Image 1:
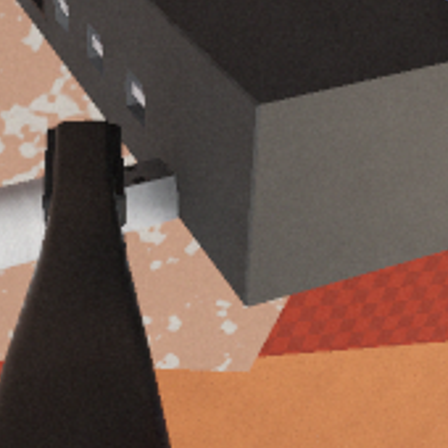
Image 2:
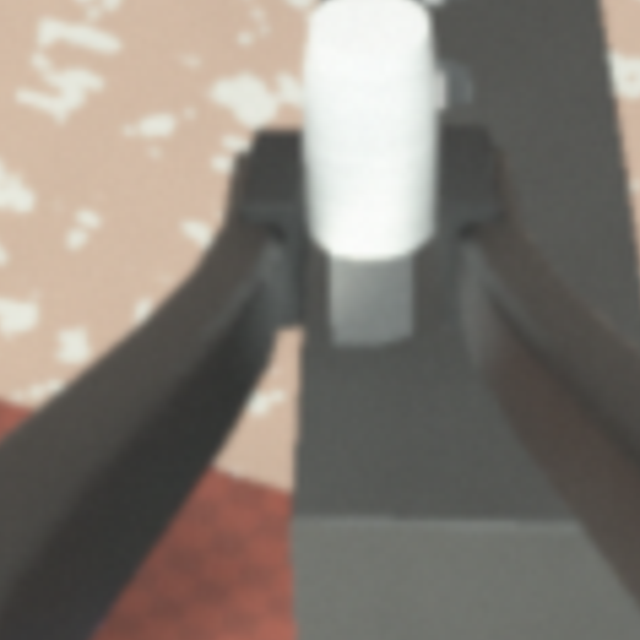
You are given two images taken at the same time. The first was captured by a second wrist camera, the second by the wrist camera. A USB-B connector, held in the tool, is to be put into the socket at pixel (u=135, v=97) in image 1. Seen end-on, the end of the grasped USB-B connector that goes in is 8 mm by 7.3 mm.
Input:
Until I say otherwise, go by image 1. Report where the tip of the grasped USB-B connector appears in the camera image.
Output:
[168, 185]

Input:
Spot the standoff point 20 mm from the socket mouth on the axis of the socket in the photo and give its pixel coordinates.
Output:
[20, 122]

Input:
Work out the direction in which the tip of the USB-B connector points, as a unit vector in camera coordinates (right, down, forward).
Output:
[0.94, -0.22, 0.26]

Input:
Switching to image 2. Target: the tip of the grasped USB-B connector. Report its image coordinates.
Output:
[371, 314]

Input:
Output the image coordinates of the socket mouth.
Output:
[437, 204]

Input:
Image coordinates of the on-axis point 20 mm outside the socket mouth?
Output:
[439, 46]

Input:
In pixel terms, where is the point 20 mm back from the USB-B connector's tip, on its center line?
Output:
[370, 151]

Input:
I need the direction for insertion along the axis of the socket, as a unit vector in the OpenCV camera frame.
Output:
[0.04, 0.85, 0.52]

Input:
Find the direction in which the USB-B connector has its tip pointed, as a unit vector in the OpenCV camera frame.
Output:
[0.04, 0.84, 0.53]

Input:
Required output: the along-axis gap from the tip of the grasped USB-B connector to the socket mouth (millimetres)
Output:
1.6

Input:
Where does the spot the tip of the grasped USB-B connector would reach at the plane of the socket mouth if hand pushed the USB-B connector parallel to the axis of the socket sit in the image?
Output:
[371, 326]

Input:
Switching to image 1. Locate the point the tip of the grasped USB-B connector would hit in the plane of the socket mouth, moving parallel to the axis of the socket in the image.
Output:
[177, 183]

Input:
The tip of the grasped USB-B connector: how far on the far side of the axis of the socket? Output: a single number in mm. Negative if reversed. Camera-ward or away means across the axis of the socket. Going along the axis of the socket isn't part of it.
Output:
-10.7

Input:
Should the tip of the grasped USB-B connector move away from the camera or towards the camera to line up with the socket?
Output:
Away

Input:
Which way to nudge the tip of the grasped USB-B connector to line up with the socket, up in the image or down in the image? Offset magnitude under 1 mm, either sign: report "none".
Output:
Up

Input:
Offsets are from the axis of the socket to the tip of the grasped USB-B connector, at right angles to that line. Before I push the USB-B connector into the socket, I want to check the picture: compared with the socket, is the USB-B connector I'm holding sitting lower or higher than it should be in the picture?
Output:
lower

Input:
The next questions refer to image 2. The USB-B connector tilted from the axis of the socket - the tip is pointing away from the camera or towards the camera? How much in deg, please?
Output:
0.8 degrees away

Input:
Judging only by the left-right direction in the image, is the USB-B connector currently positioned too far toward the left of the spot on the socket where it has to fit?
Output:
Yes

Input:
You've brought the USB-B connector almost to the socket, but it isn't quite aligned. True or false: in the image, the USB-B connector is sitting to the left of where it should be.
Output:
True
